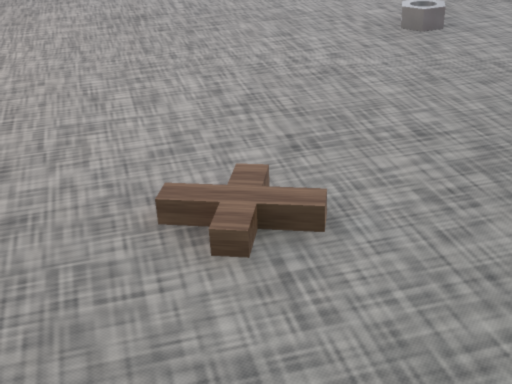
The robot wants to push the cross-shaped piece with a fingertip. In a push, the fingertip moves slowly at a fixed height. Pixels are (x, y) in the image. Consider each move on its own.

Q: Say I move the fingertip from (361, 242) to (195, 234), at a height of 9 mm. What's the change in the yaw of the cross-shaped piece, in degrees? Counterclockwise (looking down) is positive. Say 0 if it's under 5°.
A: -32

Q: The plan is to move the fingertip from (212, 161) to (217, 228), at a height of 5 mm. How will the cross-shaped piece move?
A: It slides, and turns counterclockwise by about 30° (seen from above).

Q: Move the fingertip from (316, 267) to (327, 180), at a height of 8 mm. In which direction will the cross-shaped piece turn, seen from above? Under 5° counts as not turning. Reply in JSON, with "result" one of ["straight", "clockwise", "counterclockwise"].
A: {"result": "counterclockwise"}

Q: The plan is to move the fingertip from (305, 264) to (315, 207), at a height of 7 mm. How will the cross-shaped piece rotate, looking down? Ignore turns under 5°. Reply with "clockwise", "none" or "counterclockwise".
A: counterclockwise

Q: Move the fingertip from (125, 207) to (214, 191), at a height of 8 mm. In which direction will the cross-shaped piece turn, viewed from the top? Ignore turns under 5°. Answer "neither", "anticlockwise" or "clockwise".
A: clockwise

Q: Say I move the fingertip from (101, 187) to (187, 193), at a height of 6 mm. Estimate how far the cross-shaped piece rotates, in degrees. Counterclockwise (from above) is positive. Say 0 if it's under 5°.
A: 0

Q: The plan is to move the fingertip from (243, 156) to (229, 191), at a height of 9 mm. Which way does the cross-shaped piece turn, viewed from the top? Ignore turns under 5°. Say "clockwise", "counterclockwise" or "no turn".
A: counterclockwise

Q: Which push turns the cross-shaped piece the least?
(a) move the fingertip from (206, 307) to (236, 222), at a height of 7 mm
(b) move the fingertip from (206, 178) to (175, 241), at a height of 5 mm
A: (a)

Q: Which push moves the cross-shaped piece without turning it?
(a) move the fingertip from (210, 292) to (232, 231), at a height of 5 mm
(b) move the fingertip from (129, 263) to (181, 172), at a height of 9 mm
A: (a)
